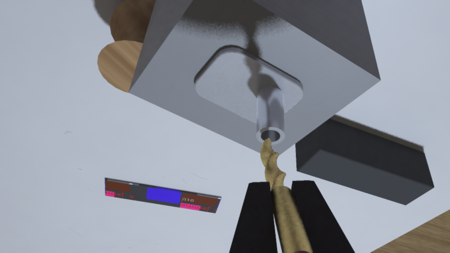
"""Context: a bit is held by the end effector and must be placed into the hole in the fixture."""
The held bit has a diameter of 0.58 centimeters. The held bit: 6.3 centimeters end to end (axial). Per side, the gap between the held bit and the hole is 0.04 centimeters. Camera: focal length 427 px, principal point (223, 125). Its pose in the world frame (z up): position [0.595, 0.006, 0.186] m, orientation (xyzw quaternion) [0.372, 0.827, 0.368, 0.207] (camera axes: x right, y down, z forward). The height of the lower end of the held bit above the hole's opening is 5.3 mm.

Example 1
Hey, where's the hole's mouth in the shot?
(270, 136)

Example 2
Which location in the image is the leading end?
(267, 146)

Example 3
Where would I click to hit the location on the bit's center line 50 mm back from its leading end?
(290, 227)

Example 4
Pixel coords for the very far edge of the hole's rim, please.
(270, 142)

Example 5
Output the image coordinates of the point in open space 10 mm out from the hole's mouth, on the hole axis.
(270, 160)

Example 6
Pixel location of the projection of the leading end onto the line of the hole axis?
(270, 148)

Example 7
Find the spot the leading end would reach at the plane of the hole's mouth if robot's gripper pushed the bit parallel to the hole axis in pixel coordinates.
(267, 133)

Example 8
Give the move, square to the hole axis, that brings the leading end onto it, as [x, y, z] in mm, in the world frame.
[0.2, 1.7, 0.0]

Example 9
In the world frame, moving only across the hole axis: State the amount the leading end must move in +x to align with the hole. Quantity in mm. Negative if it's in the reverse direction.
0

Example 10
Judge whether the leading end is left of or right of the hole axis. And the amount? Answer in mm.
left, 1 mm

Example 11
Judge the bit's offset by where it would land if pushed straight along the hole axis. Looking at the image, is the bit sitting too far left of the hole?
Yes

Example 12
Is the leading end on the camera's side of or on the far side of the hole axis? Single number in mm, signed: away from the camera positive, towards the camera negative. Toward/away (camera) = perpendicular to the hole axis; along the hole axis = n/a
-1

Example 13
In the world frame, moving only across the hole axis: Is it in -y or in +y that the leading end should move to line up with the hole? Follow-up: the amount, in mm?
+y, 2 mm

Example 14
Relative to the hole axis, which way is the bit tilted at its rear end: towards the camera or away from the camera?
towards

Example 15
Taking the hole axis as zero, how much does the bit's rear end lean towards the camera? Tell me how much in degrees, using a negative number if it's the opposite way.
32

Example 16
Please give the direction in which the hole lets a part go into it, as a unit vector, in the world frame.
[0.00, 0.00, -1.00]

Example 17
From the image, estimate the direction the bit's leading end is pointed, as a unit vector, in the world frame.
[0.45, 0.29, -0.85]

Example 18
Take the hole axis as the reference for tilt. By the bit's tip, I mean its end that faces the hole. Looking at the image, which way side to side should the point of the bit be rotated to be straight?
Right

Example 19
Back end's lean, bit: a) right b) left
a
